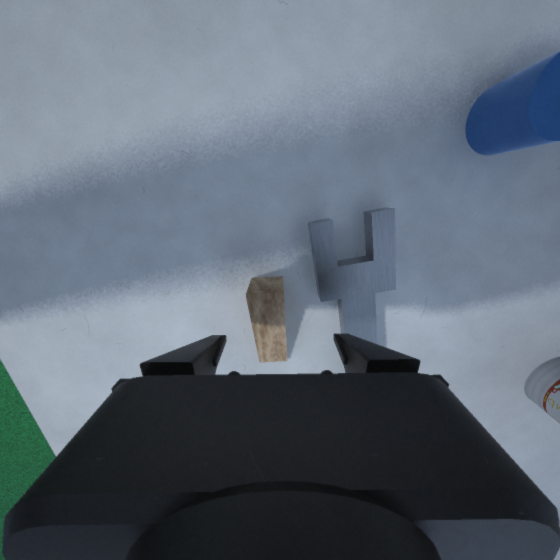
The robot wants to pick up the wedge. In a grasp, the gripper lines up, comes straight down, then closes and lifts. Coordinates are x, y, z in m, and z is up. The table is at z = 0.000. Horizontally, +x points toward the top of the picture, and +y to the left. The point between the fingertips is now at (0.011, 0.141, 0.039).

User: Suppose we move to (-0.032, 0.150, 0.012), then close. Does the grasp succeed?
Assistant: No

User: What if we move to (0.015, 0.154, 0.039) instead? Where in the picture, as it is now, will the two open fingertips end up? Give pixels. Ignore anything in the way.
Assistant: (202, 331) and (310, 330)

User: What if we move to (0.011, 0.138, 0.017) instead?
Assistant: (236, 319) and (329, 318)

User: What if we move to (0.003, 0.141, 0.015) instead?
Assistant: (234, 327) and (324, 326)

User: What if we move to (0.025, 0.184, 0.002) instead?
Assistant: (175, 291) and (263, 290)

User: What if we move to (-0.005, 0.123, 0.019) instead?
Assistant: (259, 340) and (350, 339)

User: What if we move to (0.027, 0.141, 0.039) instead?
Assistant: (224, 313) and (335, 312)

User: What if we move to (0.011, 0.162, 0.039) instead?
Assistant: (189, 337) and (296, 336)
